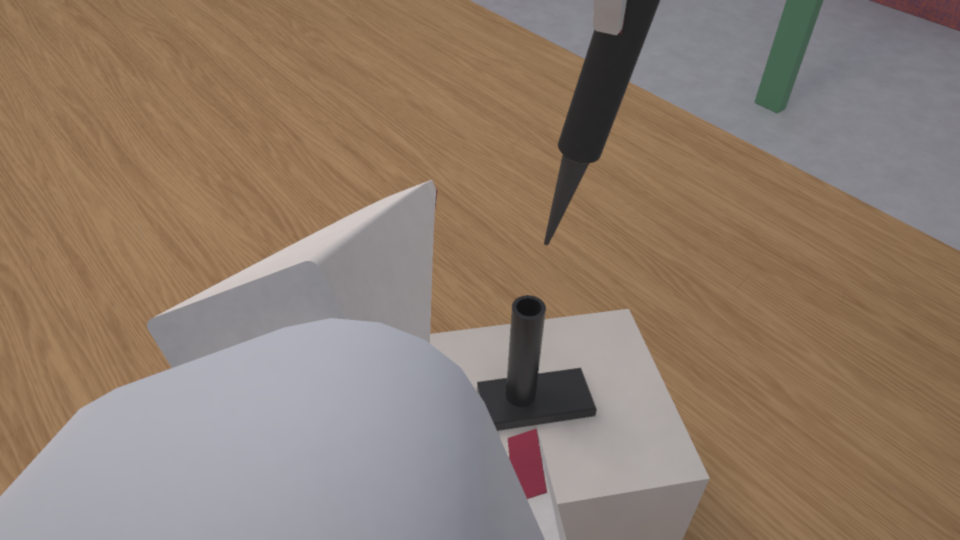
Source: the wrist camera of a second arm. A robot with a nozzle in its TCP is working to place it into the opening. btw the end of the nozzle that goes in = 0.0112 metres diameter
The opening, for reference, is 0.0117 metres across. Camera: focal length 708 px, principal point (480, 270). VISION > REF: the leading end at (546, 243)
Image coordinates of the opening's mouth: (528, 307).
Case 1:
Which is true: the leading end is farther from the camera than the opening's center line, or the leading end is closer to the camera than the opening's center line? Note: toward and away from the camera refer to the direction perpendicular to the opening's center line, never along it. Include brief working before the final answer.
Leading end at (546, 243), opening at (528, 307)
Gap along the axis ≈ 40.5 mm
Pushed straight in, it lands at (538, 311)
Its miss has a component of 2.9 px closer to the camera
Scale that way ≈ 1.57 px/mm
Offset = 2.9 / 1.57 = 1.8 mm
So: closer
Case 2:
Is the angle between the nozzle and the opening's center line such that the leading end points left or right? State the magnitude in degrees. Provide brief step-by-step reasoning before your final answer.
Leading end at (546, 243)
50 mm back along its center line: (579, 148)
If it were straight, that would be at (557, 140)
The difference has a component of 22.7 px right
At about 2.74 px/mm, that's 22.7 / 2.74 = 8.3 mm
Its back end leans asin(8.3 / 50) = 10° that way, so its leading end points left
So: 10° left
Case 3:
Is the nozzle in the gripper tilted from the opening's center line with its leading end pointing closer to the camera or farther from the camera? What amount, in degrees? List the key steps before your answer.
If it were straight, the nozzle would be seen about 50° from end-on
It's seen about 47° from end-on
Its back end leans 50 - 47 = 3° closer to the camera, so its leading end points farther from the camera
So: 3° farther
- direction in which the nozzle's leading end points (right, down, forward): [-0.18, 0.67, 0.72]
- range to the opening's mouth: 32.5 cm
